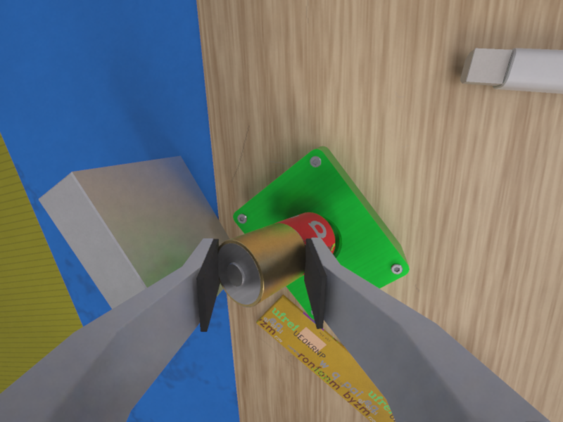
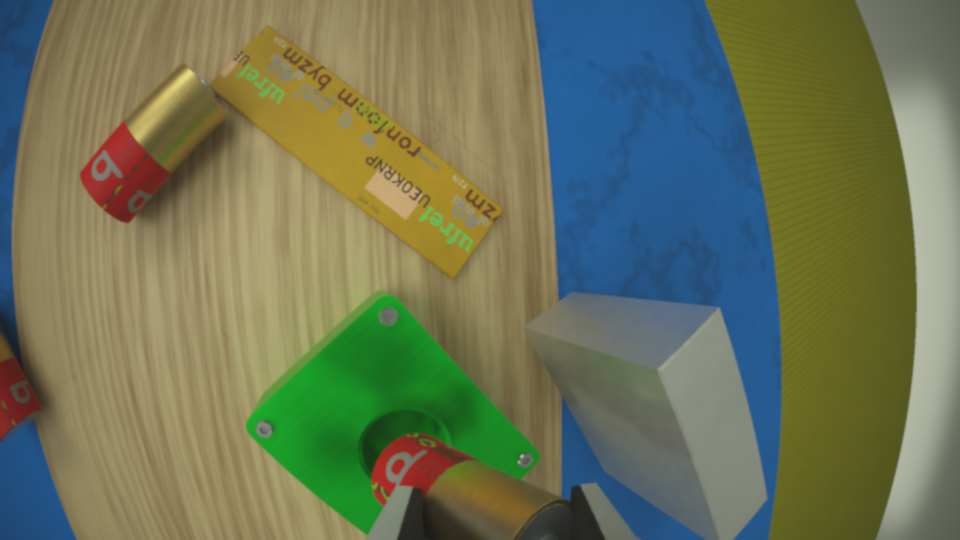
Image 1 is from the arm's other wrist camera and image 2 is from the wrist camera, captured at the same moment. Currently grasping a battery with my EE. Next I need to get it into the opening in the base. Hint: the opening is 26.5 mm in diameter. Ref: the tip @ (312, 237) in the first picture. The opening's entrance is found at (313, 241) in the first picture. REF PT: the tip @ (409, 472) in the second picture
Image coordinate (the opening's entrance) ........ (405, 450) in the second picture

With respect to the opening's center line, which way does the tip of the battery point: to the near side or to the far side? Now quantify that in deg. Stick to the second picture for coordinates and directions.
Near side, 7°
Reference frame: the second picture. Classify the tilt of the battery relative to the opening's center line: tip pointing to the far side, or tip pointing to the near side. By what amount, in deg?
Near side, 7°
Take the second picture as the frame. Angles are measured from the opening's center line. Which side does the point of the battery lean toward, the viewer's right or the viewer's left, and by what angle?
The viewer's left, 23°
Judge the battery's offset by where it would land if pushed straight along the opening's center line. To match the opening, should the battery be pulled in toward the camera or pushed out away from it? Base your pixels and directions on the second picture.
Pulled in
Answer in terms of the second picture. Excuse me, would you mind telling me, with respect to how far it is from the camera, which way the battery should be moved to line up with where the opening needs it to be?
Nearer the camera
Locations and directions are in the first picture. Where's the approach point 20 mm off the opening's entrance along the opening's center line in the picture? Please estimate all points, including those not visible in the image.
(307, 257)
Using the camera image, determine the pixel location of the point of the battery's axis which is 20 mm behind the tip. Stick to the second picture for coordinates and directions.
(452, 500)
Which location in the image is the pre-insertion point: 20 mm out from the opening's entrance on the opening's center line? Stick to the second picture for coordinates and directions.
(417, 481)
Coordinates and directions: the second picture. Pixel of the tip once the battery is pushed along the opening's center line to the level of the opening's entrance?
(406, 463)
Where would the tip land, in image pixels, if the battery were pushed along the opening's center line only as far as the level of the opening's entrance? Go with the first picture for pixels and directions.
(314, 233)
